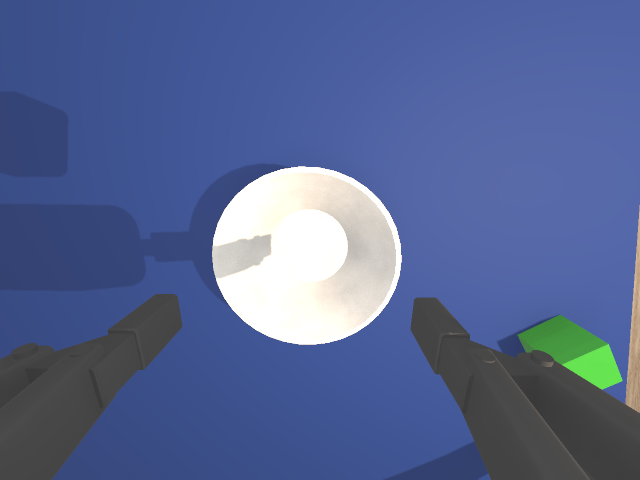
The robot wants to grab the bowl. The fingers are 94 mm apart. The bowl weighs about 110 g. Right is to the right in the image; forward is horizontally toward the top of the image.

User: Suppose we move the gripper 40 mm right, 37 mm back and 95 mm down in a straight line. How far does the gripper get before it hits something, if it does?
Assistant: All the way
